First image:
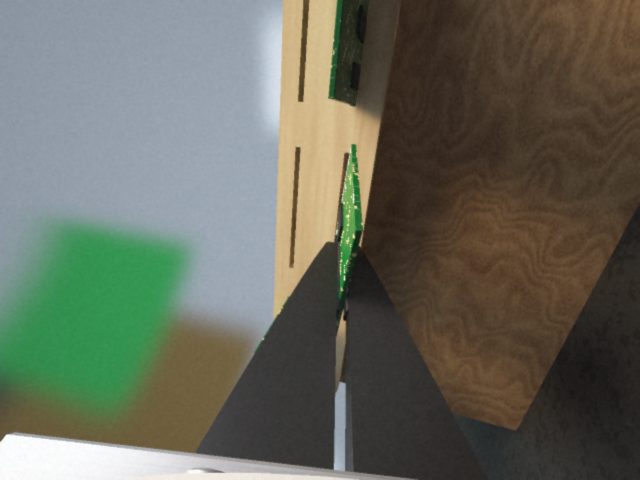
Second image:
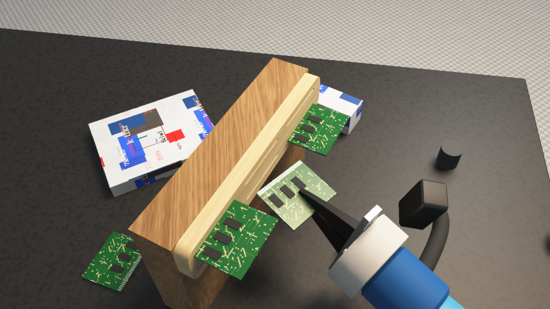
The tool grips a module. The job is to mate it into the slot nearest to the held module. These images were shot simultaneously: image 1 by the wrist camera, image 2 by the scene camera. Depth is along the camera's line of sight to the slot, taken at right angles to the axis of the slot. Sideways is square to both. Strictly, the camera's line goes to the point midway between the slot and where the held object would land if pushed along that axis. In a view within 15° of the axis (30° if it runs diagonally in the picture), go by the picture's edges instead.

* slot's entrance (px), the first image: (339, 220)
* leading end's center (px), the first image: (341, 213)
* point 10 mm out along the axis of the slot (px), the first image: (334, 227)
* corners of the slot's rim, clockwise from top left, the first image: (344, 152), (349, 153), (334, 276), (329, 275)
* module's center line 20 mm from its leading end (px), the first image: (340, 248)
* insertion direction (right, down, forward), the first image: [0.25, -0.37, 0.90]
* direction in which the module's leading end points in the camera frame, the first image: [0.07, -0.64, 0.77]
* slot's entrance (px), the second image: (263, 175)
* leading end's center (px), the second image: (278, 176)
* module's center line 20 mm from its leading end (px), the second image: (294, 191)
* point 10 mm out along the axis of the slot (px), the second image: (273, 179)
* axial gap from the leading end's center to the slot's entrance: 11 mm
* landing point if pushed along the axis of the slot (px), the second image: (267, 171)
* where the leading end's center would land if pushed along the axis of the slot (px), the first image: (345, 206)
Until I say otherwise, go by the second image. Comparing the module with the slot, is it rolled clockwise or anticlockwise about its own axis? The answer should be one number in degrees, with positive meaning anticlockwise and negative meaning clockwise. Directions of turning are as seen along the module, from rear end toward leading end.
-3
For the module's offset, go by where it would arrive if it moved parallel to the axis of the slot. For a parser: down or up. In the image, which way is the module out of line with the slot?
up
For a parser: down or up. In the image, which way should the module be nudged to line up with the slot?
down
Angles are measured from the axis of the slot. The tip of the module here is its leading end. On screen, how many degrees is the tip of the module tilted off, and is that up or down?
20°, up
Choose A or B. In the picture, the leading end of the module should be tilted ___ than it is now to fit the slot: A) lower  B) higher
A
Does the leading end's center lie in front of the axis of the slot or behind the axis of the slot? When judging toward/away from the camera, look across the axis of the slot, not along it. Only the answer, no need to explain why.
behind
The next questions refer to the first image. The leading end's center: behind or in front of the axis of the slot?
in front
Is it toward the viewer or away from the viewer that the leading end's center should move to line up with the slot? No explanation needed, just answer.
away
